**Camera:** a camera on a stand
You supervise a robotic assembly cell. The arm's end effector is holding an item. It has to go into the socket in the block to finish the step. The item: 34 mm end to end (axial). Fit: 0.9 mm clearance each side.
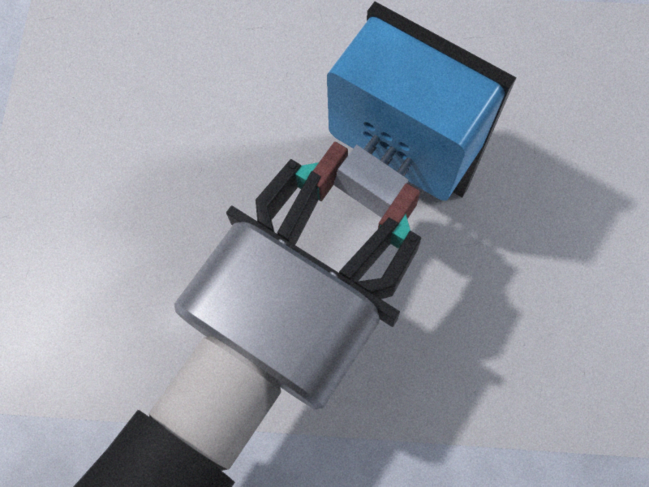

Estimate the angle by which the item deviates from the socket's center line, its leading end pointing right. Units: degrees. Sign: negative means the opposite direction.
1
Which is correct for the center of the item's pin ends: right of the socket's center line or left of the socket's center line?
right
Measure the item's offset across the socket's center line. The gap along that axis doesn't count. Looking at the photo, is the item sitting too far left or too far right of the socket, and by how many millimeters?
Too far right, 6.8 mm
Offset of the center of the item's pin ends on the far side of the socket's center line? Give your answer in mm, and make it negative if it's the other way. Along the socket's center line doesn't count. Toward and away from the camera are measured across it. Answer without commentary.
8.2
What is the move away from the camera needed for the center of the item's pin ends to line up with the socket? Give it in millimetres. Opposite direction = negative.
-8.2
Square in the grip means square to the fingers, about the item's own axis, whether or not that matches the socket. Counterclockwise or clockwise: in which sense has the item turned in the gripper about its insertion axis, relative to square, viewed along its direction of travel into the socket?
Clockwise
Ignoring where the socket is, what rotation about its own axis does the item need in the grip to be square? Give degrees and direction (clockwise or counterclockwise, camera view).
8° counterclockwise
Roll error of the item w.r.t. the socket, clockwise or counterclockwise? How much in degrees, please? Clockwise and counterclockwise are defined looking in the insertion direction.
clockwise, 7°
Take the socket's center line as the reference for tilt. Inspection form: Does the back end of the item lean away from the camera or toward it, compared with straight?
The back end leans 2° toward the camera.
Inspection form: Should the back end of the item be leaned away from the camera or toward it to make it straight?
The back end should be leaned 2° away from the camera.
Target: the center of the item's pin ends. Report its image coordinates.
[391, 153]
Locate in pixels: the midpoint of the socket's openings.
[385, 141]
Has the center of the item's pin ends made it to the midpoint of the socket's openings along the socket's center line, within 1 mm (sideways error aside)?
yes
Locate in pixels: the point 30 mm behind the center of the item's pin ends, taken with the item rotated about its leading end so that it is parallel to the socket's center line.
[364, 191]
